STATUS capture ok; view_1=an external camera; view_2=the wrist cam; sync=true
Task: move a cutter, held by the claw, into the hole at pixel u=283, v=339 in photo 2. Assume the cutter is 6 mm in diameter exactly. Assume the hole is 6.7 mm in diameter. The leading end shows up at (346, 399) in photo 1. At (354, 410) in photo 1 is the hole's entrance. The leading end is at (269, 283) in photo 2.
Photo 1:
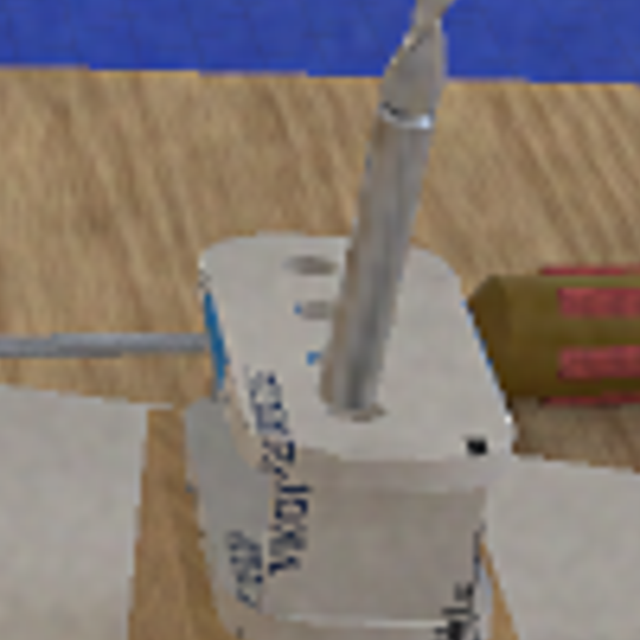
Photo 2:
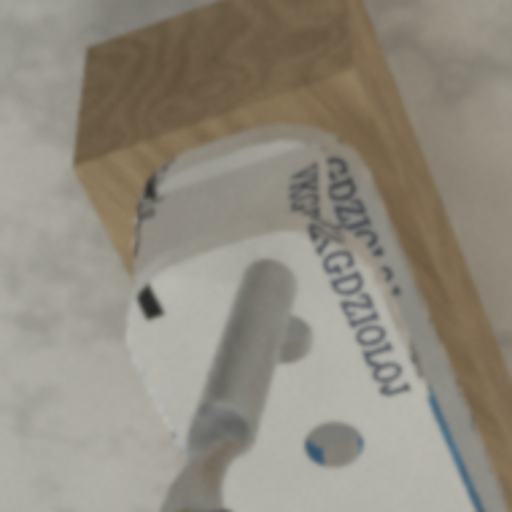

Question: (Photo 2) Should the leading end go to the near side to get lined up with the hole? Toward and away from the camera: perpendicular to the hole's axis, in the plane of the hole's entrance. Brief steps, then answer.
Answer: Photo 2: leading end at (269, 283), hole at (283, 339)
Photo 1: leading end at (346, 399), hole at (354, 410)
Let g be the gap along the axis, d the offset away from photo 2's camera, and s the offset to the right in photo 2
s ≈ -1.3 mm
In photo 2 it looks -5.8 mm out along the axis: 0.58 g + 0.81 d = -5.8
In photo 1 it looks 1.0 mm out along the axis: 0.94 g + 0.33 d + 0.07 s = 1.0
Solving: g = 4.9 mm, d = -10.7 mm
Final answer: no
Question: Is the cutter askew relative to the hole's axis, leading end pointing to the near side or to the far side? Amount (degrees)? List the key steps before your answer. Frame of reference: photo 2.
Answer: Leading end at (269, 283)
30 mm back along its center line: (229, 412)
If it were straight, that would be at (272, 466)
The difference has a component of 49.9 px to the near side
At about 8.57 px/mm, that's 49.9 / 8.57 = 5.8 mm
Its back end leans asin(5.8 / 30) = 11° that way, so its leading end points to the far side
Final answer: far side, 11°
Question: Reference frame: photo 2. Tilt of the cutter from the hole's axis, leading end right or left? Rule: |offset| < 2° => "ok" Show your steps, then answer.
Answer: Leading end at (269, 283)
30 mm back along its center line: (229, 412)
If it were straight, that would be at (272, 466)
The difference has a component of 41.9 px left
At about 10.94 px/mm, that's 41.9 / 10.94 = 3.8 mm
Its back end leans asin(3.8 / 30) = 7° that way, so its leading end points right
Final answer: right
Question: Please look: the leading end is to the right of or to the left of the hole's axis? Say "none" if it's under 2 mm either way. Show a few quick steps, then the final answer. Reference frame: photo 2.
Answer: Leading end at (269, 283), hole at (283, 339)
Gap along the axis ≈ 4.8 mm
Pushed straight in, it lands at (269, 257)
Its miss has a component of 12.2 px left
Scale that way ≈ 9.35 px/mm
Offset = 12.2 / 9.35 = 1.3 mm
Final answer: none
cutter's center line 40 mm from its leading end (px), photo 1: (419, 54)
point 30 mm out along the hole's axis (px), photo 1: (385, 132)
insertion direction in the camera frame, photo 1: [-0.02, 0.88, 0.48]
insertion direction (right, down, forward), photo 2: [-0.05, -0.66, 0.75]
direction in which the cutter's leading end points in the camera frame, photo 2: [0.07, -0.50, 0.86]
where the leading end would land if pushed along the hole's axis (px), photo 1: (341, 443)
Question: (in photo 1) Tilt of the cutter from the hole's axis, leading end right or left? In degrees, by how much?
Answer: left, 5°
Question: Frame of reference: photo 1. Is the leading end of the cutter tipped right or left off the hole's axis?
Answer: left
